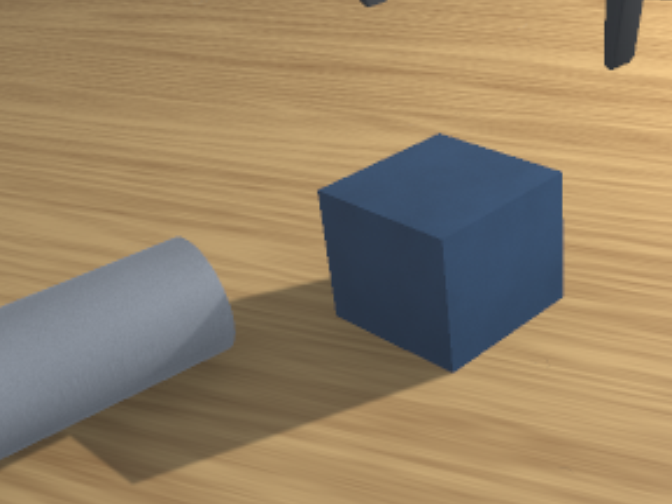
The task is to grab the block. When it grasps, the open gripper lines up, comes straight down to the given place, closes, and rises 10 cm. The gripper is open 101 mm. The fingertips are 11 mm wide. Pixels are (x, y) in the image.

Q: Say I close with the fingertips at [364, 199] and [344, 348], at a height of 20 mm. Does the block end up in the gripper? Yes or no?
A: No
